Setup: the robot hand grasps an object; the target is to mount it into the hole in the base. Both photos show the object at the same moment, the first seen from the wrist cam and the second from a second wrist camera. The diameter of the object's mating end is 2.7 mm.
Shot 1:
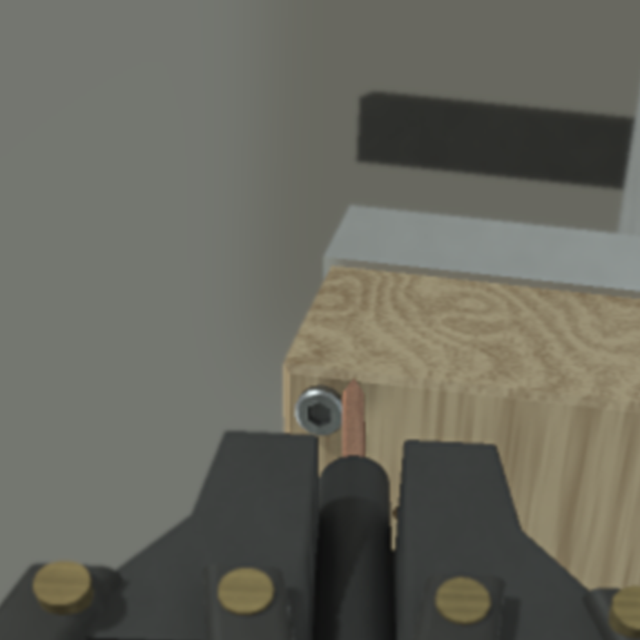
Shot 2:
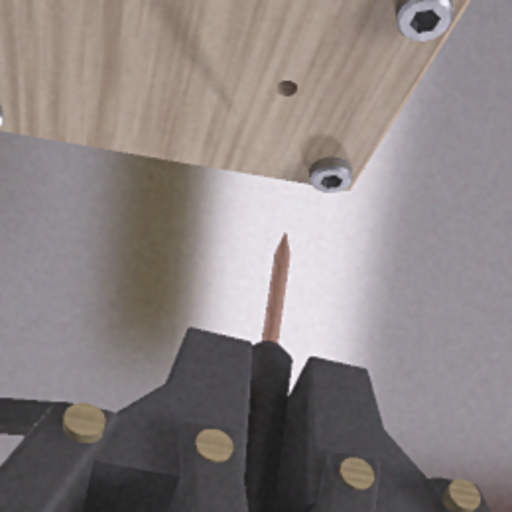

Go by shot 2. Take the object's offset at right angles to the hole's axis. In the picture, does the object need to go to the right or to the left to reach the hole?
It needs to go to the right.
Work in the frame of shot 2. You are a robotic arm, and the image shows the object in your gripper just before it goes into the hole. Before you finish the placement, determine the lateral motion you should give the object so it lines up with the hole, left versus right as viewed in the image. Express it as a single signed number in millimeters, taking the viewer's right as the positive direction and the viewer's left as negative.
+0.7 mm
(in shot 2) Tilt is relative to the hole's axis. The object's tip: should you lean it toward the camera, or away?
toward
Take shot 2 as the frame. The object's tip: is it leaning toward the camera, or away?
away
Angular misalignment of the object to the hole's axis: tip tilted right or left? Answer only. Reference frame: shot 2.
right
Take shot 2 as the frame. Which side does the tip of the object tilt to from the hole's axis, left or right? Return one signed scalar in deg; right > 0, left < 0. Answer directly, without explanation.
+7.9
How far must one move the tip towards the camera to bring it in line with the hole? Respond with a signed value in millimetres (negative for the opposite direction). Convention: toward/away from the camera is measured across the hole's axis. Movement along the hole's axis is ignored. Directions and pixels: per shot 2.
+24.4
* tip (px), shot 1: (353, 379)
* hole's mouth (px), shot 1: (402, 513)
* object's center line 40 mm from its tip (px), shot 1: (354, 581)
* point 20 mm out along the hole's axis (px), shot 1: (383, 595)
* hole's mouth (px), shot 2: (286, 88)
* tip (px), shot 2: (285, 233)
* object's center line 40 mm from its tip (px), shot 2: (253, 458)
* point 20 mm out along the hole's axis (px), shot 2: (290, 218)
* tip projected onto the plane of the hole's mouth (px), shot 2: (284, 194)
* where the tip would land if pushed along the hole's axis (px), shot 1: (362, 355)
